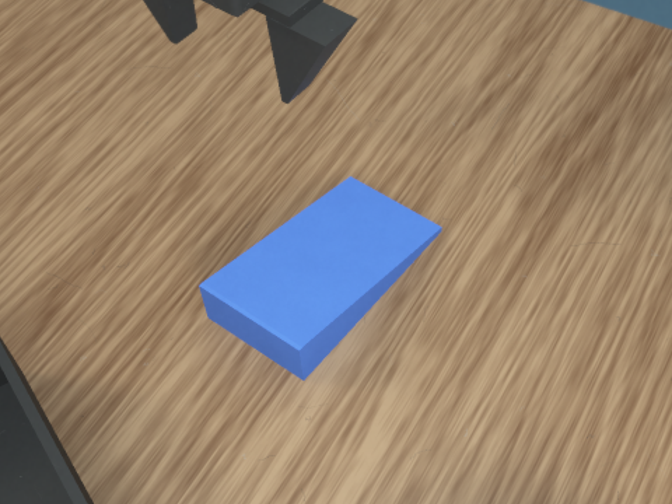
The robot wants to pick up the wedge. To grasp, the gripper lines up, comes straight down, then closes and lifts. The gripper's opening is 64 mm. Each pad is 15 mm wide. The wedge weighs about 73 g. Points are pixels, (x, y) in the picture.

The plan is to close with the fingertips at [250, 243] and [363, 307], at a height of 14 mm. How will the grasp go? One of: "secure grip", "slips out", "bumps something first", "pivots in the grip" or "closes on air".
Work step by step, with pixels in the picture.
Way in: clear.
The fingers overlap it by 5 mm from their tips.
Width at the pads: 55 mm
Once gripped, the pads press on it head-on.
Weight: about 73 g
Center of mass: [309, 281], 1 mm horizontally from the middle of where it's gripped
The pads can hold that.
Answer: secure grip
